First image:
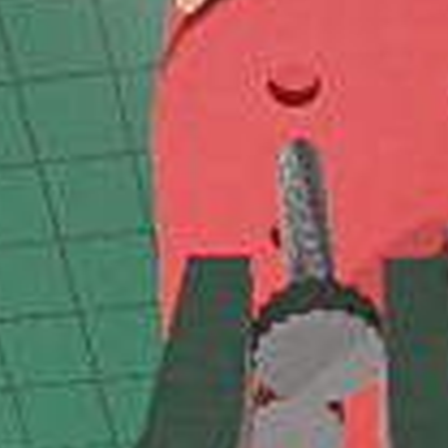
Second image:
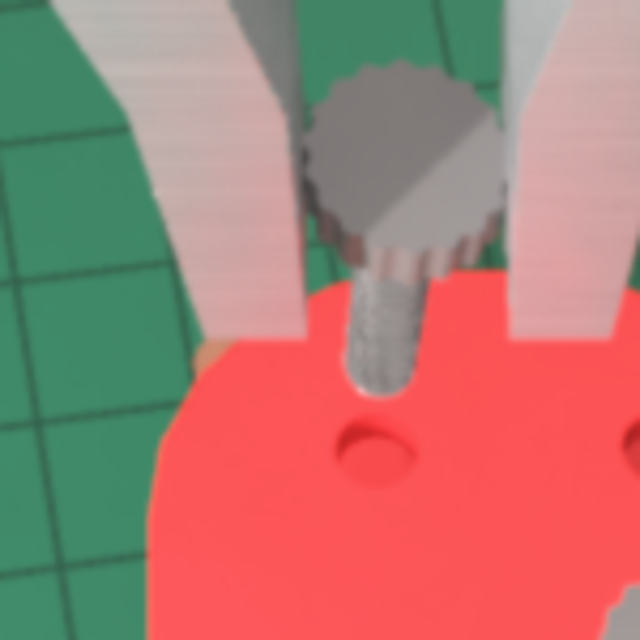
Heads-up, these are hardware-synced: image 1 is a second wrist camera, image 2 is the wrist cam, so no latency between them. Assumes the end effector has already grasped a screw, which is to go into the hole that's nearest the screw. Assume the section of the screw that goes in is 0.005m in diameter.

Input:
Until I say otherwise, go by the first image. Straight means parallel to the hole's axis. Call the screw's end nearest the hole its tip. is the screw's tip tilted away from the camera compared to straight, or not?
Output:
no

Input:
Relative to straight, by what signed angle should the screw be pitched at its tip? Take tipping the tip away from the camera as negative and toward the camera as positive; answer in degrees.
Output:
-4.3°

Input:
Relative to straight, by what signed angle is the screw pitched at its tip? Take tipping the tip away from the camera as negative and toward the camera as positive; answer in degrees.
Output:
+4.3°

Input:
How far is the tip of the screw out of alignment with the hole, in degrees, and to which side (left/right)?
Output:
4.6 degrees, left
